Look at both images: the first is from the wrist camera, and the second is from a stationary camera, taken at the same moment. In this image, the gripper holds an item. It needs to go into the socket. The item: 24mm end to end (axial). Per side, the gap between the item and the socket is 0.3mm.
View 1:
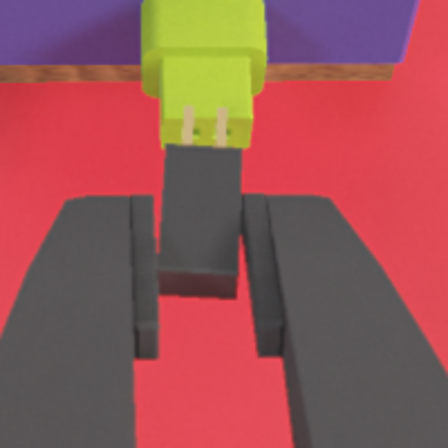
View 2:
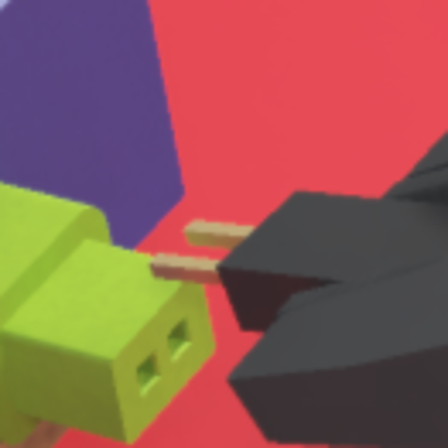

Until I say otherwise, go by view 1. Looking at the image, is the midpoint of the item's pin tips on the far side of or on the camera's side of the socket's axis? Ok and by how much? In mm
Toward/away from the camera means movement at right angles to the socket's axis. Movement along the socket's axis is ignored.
camera's side, 9 mm
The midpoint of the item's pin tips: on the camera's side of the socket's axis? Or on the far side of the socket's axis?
camera's side
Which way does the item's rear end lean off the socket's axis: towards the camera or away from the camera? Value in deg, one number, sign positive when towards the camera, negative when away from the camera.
13
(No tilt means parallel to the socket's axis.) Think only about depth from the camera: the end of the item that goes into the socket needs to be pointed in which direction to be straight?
Toward the camera
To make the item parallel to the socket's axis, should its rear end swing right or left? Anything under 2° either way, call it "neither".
right
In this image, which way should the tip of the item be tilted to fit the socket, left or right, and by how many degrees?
Left, 4 degrees
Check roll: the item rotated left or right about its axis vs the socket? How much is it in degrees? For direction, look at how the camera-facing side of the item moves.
0°
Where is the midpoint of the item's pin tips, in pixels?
[205, 110]
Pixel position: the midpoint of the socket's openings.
[206, 133]
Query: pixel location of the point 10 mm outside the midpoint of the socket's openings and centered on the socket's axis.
[209, 211]
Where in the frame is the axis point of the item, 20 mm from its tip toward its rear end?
[198, 253]
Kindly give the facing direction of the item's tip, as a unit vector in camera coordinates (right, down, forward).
[0.04, -0.76, 0.65]
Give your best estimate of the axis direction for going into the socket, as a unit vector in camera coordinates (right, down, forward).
[-0.03, -0.88, 0.47]
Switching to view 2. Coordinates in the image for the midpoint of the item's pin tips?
[173, 249]
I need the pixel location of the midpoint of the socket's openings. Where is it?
[164, 356]
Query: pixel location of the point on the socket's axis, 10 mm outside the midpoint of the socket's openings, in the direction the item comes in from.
[305, 394]
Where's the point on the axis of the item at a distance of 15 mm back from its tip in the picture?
[369, 271]
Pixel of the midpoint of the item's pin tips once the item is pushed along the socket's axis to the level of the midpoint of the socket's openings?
[134, 238]
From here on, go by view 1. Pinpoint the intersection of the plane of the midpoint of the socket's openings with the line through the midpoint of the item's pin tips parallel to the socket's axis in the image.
[204, 88]
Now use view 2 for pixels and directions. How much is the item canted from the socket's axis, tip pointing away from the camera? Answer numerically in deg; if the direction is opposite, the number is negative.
12
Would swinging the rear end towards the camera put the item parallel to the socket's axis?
no
